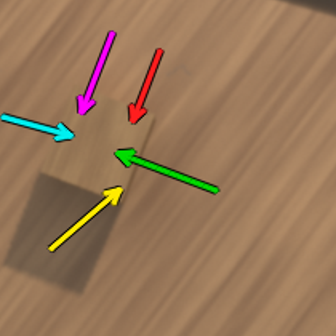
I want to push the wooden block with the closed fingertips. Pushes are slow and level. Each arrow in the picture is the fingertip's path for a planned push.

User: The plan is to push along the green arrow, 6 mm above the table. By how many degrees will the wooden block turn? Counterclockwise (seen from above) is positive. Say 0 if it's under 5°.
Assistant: 0

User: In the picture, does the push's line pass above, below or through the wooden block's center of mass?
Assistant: Through it

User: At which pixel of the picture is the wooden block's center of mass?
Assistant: (99, 145)
